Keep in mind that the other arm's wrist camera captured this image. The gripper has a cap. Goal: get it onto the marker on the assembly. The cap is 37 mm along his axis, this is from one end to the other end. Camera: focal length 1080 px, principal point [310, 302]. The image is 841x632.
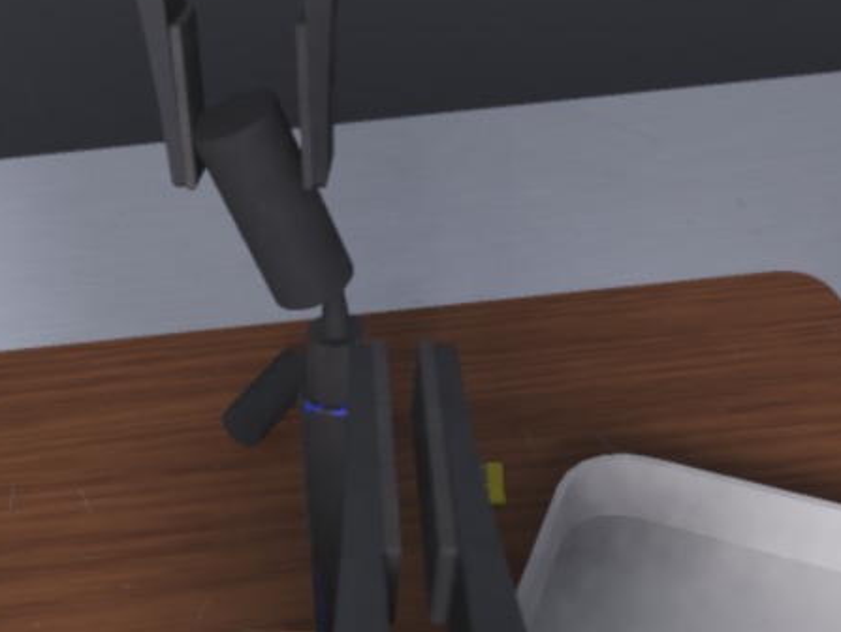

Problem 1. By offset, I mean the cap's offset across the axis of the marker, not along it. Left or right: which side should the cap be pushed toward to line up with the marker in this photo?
right

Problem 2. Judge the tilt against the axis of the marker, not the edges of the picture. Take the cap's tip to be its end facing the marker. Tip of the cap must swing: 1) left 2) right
1

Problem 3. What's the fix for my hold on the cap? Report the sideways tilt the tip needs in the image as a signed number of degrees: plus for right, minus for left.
-19°

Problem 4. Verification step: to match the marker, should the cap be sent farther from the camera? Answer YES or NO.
YES
